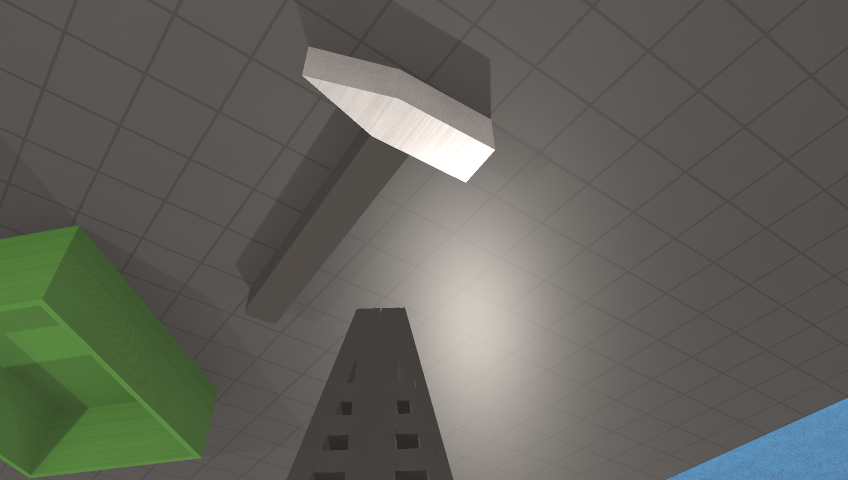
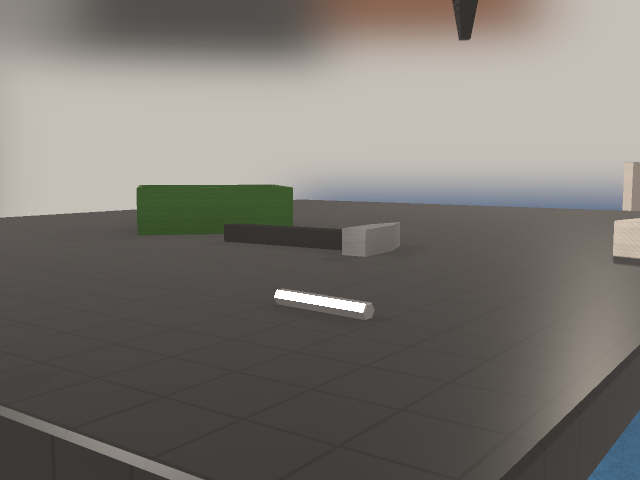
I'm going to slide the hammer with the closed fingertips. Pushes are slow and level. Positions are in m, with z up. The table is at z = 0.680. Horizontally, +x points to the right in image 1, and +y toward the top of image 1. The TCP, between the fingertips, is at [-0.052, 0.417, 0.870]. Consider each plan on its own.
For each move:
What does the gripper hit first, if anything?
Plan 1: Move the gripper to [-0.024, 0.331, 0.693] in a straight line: The hammer
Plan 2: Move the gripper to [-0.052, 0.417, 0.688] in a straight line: Nothing
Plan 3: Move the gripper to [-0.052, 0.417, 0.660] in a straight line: The table
